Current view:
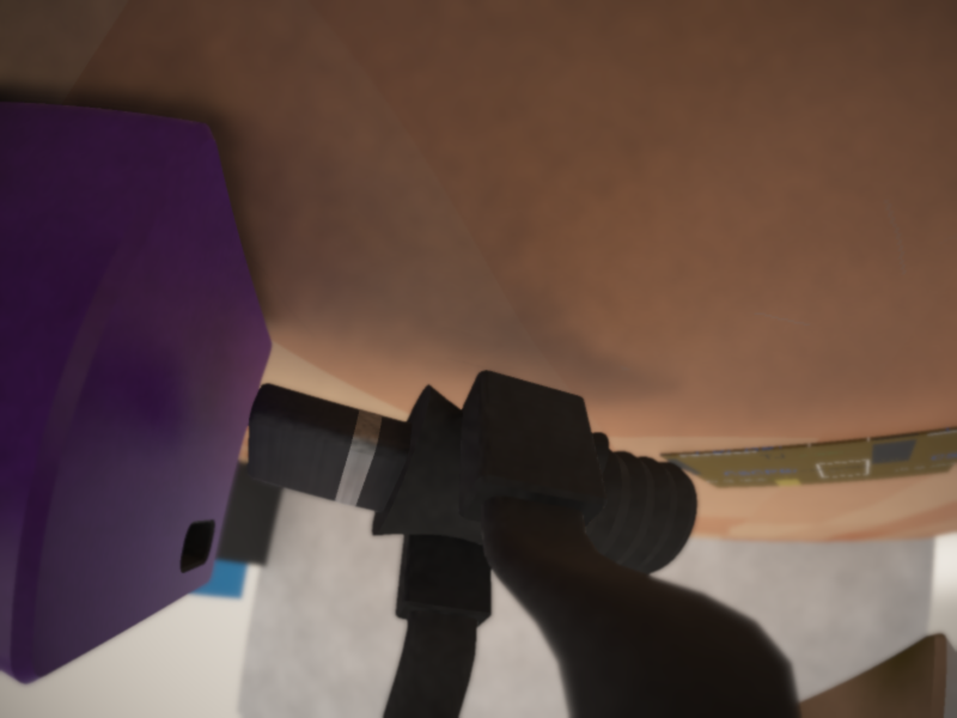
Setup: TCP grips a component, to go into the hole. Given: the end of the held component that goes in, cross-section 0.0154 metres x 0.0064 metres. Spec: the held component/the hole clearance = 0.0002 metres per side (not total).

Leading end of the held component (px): (254, 432)
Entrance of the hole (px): (199, 544)
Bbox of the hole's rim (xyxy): [181, 522, 213, 569]
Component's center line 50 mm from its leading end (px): (590, 511)
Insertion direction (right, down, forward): [-0.94, -0.26, -0.21]
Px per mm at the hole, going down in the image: 6.3

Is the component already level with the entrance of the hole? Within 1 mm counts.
No
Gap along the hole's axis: 6.6 mm
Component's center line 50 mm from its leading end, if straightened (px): (596, 511)
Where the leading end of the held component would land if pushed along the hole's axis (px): (209, 418)

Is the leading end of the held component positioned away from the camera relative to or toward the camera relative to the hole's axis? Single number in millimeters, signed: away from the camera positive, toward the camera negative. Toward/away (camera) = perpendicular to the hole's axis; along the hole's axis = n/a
-11.7

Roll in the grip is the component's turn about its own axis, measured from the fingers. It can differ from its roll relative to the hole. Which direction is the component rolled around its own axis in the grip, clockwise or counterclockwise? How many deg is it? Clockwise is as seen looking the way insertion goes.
0°

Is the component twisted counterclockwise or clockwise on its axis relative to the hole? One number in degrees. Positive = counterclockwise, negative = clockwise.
-32

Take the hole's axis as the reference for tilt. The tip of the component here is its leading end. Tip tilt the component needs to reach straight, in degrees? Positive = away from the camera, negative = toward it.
+2°

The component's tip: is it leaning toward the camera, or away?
toward
